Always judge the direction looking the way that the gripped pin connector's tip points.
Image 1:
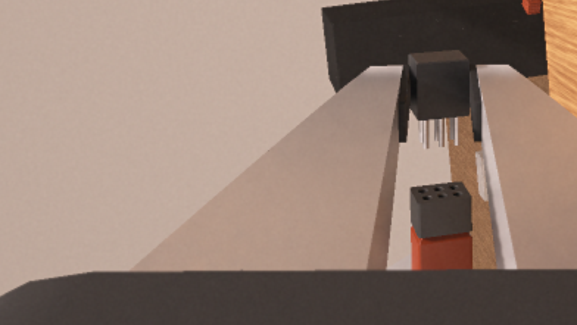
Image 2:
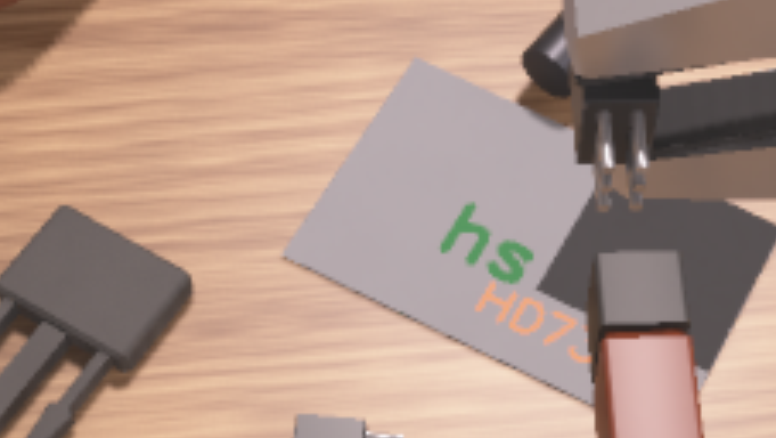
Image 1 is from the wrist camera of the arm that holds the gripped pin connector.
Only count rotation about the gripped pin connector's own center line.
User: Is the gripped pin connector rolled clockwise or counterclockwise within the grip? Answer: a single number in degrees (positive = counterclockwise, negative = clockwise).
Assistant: 14
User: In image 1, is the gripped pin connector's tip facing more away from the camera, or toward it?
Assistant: away
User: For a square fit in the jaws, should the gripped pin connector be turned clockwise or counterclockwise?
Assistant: clockwise
